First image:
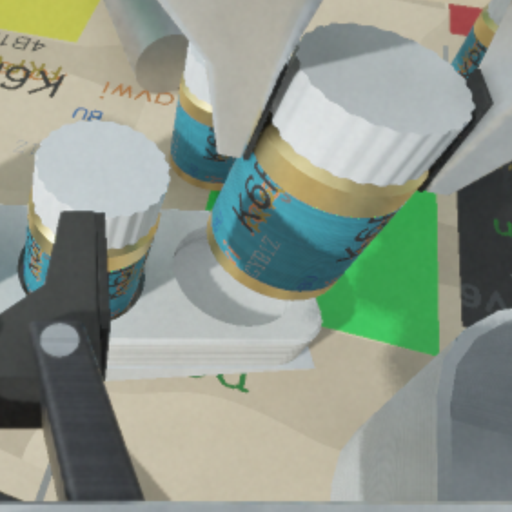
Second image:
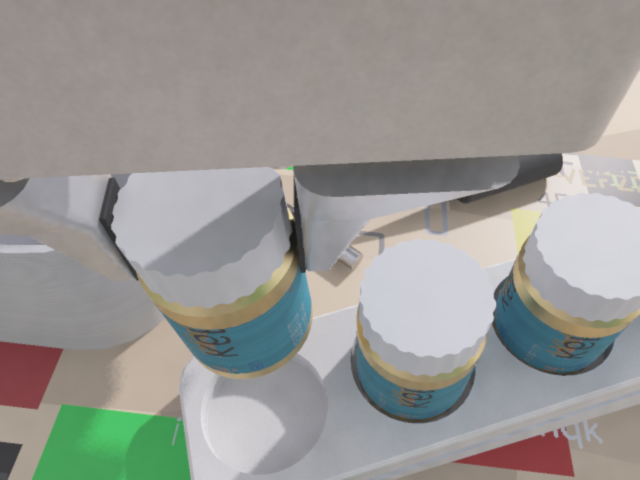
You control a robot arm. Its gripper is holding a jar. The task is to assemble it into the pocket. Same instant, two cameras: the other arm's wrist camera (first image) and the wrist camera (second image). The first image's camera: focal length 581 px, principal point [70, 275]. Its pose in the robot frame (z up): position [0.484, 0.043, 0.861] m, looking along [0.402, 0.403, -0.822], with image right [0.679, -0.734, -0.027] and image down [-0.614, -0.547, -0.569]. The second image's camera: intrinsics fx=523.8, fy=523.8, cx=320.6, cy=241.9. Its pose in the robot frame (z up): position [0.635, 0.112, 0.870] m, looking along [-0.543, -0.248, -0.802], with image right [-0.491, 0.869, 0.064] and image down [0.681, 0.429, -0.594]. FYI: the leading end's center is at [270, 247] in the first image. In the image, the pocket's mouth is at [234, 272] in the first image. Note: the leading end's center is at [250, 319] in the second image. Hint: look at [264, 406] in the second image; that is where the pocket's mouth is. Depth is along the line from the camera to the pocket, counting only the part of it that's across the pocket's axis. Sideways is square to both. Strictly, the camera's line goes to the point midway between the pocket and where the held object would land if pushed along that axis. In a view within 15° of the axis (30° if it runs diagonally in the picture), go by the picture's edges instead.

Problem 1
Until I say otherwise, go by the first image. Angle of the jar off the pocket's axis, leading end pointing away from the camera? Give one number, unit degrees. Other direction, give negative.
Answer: -1.0
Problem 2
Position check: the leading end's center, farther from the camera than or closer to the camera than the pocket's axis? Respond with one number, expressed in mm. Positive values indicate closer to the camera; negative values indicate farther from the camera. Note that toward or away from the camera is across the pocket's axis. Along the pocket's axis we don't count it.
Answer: 13.3
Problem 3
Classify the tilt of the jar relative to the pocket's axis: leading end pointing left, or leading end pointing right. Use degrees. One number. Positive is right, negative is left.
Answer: -0.8
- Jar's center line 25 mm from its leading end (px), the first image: [316, 177]
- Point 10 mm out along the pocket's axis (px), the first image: [245, 252]
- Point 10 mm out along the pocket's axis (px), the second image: [258, 395]
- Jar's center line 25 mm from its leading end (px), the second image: [229, 272]
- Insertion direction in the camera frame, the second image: [0.06, 0.56, 0.82]
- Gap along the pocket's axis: 29.9 mm
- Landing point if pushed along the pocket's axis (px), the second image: [266, 361]
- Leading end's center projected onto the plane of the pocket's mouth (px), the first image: [231, 310]
